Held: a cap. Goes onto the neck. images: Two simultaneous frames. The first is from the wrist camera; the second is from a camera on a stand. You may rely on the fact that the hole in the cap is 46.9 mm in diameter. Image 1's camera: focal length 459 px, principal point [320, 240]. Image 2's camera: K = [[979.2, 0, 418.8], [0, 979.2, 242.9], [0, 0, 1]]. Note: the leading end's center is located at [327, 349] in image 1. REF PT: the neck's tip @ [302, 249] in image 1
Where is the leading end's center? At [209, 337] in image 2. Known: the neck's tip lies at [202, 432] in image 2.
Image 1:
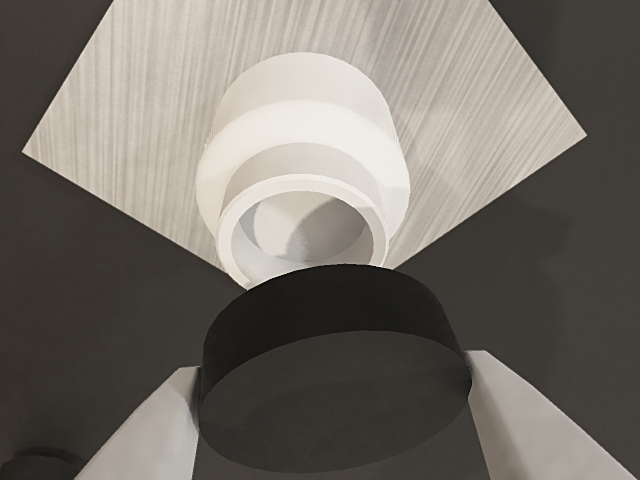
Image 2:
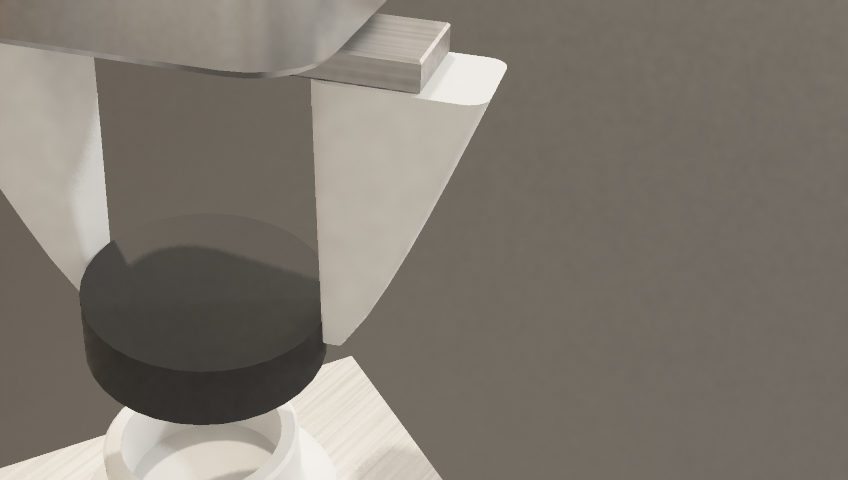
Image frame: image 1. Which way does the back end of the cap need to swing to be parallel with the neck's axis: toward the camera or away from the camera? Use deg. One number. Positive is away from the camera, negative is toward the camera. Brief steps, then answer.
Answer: If it were straight, the cap would be seen about 54° from end-on
It's seen about 56° from end-on
Its back end leans 56 - 54 = 2° away from the camera, so its leading end points toward the camera
Answer: -2
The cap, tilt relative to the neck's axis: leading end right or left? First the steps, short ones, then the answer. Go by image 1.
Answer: Leading end at [327, 349]
10 mm back along its center line: [334, 391]
If it were straight, that would be at [328, 391]
The difference has a component of 5.7 px right
At about 5.06 px/mm, that's 5.7 / 5.06 = 1.1 mm
Its back end leans asin(1.1 / 10) = 6° that way, so its leading end points left
Answer: Left
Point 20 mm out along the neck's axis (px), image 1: [301, 307]
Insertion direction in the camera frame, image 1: [-0.02, -0.65, 0.76]
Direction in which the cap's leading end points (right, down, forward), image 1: [-0.13, -0.66, 0.74]
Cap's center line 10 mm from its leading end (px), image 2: [209, 302]
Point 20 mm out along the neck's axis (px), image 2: [193, 368]
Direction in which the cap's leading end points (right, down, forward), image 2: [-0.12, 0.80, 0.59]
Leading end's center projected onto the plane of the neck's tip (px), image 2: [221, 440]
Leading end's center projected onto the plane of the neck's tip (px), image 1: [323, 251]
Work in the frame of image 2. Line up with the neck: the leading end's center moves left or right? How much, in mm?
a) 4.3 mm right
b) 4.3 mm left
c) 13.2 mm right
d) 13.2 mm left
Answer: b
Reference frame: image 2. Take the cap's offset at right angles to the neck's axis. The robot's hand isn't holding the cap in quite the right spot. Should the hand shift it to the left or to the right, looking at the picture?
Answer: It should shift it to the left.
